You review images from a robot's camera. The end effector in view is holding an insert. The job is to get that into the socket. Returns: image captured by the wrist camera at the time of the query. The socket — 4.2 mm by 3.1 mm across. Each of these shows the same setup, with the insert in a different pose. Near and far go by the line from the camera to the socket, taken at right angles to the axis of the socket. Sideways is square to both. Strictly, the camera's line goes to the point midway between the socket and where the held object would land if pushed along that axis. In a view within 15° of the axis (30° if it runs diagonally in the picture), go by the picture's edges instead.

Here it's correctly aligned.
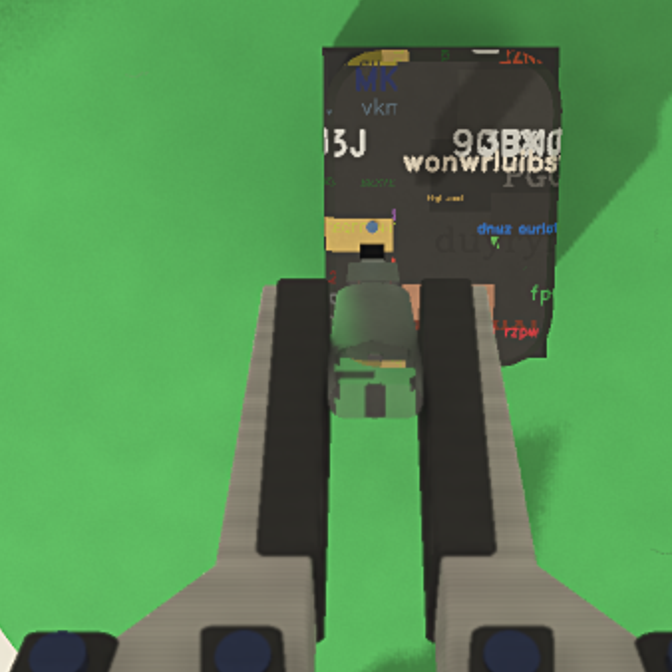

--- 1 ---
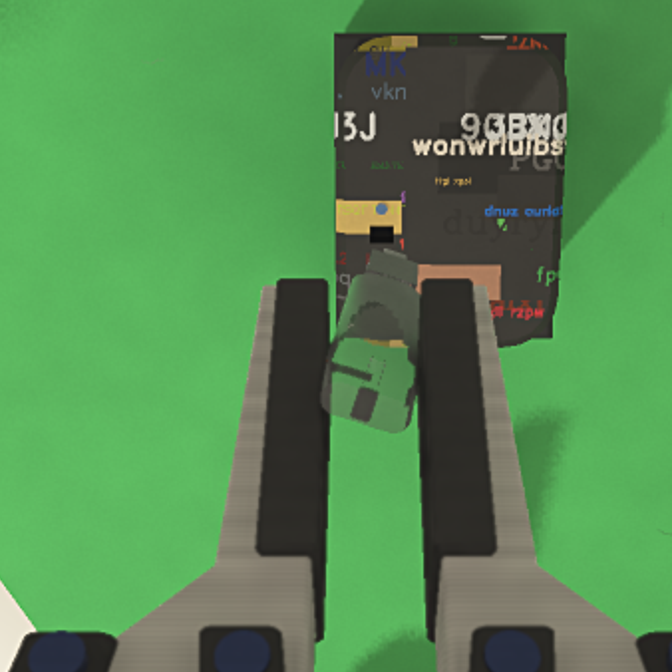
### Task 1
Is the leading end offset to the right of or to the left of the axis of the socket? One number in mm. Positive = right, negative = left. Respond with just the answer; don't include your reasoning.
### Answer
2
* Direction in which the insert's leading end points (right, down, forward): [0.06, -0.29, 0.95]
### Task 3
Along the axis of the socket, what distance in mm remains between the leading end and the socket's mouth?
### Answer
Unclear when looking along the axis: about 5 to 26 mm. A side view would help.

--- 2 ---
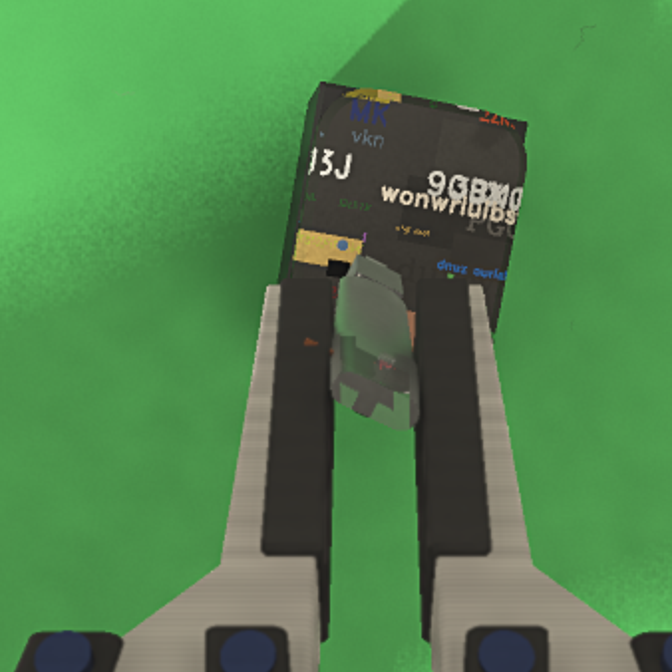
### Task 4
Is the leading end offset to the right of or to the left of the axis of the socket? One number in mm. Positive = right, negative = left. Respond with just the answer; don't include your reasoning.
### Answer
3
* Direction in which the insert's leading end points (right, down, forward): [0.00, -0.27, 0.96]
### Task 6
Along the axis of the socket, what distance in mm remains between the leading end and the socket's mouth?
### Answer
Unclear when looking along the axis: about 13 to 35 mm. A side view would help.

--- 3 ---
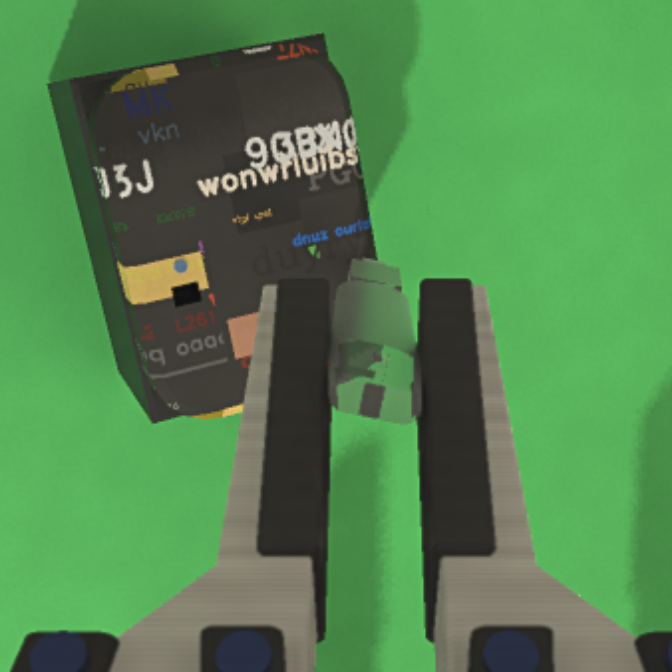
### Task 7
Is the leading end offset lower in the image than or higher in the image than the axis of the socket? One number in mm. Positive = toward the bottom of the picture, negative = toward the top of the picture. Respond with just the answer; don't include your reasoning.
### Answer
-17
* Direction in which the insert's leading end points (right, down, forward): [0.00, -0.27, 0.96]
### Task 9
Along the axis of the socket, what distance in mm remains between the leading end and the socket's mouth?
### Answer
Unclear when looking along the axis: about 0 to 7 mm. A side view would help.

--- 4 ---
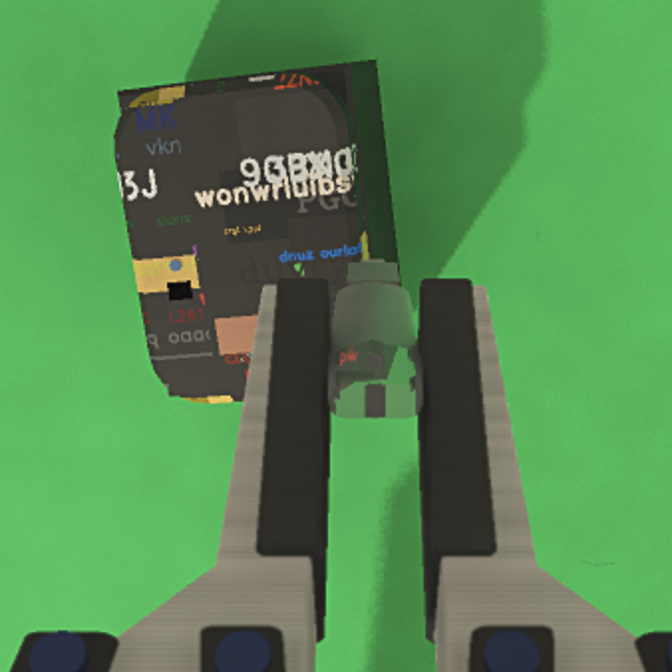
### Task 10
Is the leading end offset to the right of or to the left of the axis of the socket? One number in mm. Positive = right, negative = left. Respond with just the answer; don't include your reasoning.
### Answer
33
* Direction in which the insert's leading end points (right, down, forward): [0.00, -0.27, 0.96]
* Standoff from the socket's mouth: 7 mm

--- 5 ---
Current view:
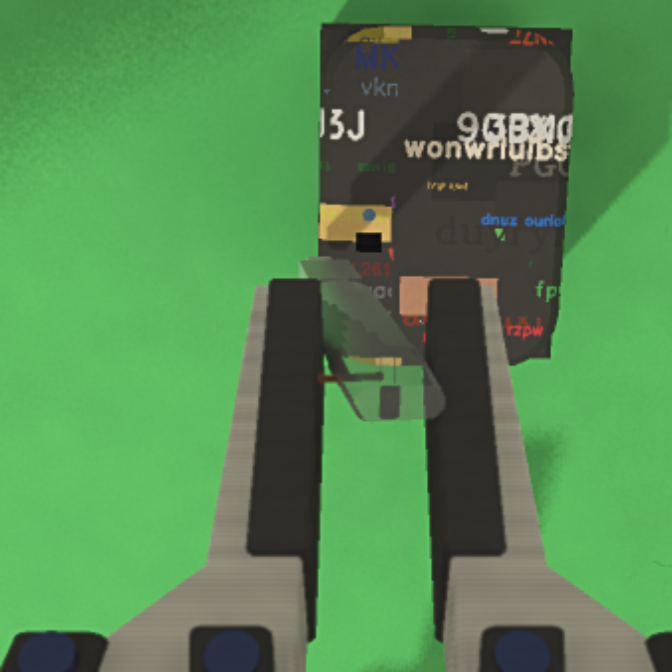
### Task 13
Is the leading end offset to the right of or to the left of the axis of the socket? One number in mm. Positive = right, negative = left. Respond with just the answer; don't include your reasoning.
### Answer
-8
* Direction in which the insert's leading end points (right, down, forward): [-0.16, -0.28, 0.95]
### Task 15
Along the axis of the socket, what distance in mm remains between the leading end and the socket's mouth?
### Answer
Unclear when looking along the axis: about 0 to 10 mm. A side view would help.

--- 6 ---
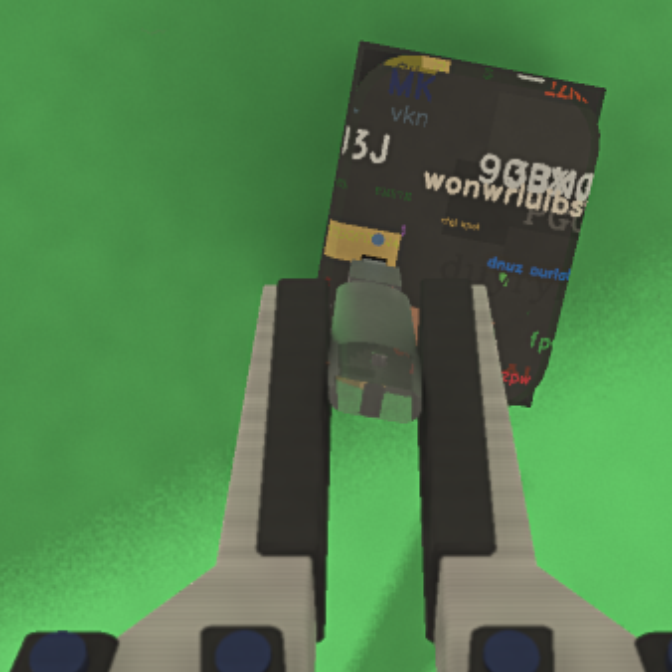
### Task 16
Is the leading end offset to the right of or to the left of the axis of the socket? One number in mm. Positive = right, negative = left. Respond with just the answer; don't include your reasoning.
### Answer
0
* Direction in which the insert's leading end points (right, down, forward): [0.00, -0.27, 0.96]
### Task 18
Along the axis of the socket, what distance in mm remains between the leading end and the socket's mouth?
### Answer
Unclear when looking along the axis: about 0 to 7 mm. A side view would help.

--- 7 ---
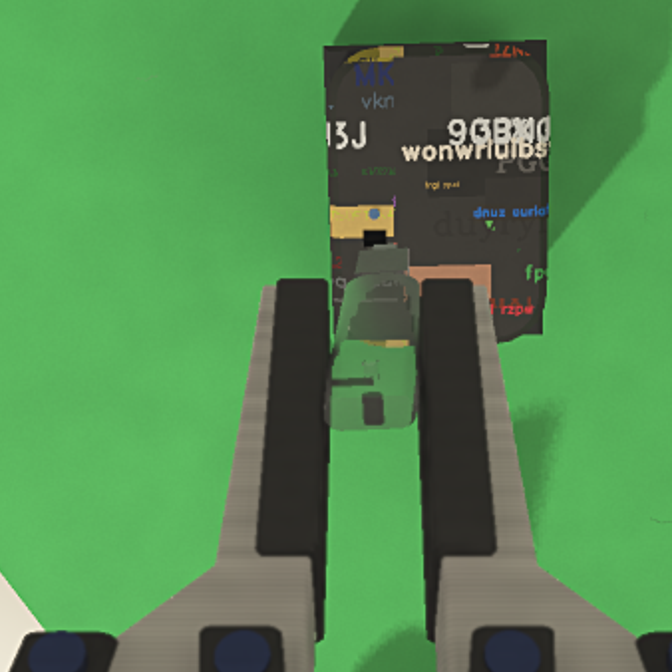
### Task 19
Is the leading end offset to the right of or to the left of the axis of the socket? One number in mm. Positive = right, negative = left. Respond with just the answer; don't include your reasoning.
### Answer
2
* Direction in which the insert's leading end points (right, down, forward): [0.04, -0.32, 0.95]
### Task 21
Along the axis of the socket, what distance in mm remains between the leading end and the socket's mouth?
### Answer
Unclear when looking along the axis: about 12 to 33 mm. A side view would help.
